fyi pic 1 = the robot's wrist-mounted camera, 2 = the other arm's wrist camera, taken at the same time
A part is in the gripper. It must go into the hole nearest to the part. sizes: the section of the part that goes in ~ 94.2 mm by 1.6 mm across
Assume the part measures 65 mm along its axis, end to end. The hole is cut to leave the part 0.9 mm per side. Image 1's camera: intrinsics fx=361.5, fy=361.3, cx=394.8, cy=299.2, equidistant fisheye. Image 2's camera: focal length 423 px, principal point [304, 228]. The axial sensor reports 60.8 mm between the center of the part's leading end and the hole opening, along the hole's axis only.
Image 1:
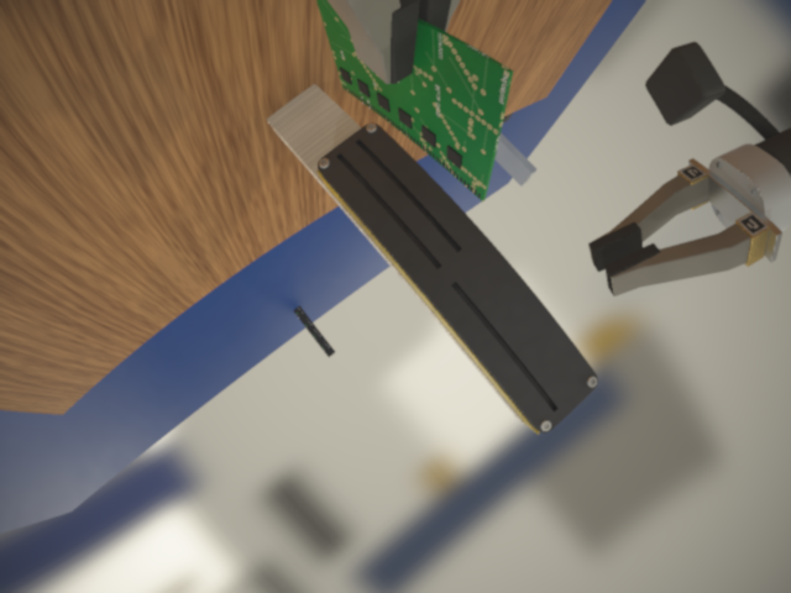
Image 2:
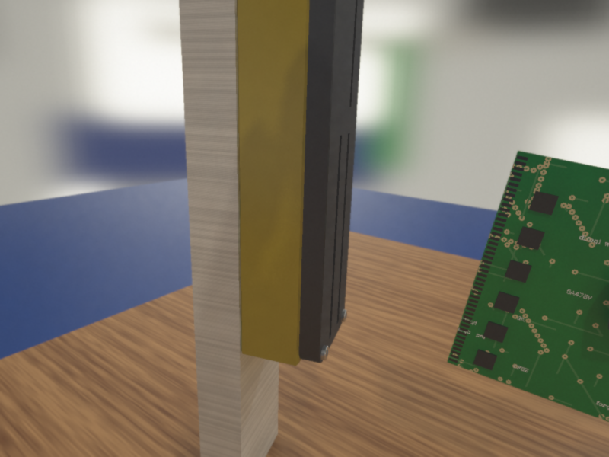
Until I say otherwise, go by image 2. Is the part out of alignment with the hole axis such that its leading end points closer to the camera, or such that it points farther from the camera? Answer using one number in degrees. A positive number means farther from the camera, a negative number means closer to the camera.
1

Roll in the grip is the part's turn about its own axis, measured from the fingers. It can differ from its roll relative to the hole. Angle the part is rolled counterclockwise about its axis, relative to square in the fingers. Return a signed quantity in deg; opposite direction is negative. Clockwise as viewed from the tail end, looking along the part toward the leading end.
2

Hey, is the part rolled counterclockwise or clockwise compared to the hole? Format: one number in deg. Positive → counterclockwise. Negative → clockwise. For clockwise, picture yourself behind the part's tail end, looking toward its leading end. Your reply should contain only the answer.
1

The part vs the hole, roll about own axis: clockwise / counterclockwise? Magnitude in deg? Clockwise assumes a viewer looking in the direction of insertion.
1 degree counterclockwise

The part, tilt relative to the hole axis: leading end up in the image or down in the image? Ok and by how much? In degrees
9 degrees up

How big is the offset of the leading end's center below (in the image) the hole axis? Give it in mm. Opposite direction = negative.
1.4

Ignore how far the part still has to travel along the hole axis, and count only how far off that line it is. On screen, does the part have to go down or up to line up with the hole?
Up

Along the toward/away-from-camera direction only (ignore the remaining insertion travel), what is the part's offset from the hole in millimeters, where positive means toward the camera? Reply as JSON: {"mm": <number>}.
{"mm": 3.0}

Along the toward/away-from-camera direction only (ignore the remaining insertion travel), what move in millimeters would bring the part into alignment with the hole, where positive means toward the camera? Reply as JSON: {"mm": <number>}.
{"mm": -3.0}
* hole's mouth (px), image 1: [405, 191]
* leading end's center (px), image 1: [405, 134]
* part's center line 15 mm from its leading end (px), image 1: [402, 111]
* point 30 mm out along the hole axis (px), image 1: [403, 169]
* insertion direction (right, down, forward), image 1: [0.07, 0.10, 0.99]
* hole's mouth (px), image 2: [335, 243]
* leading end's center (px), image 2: [479, 266]
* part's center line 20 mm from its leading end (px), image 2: [532, 281]
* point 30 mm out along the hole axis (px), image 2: [402, 252]
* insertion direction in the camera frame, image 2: [-0.95, -0.12, 0.30]
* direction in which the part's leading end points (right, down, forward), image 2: [-0.91, -0.27, 0.32]
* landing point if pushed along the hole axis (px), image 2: [333, 246]
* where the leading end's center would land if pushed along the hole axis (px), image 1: [409, 187]
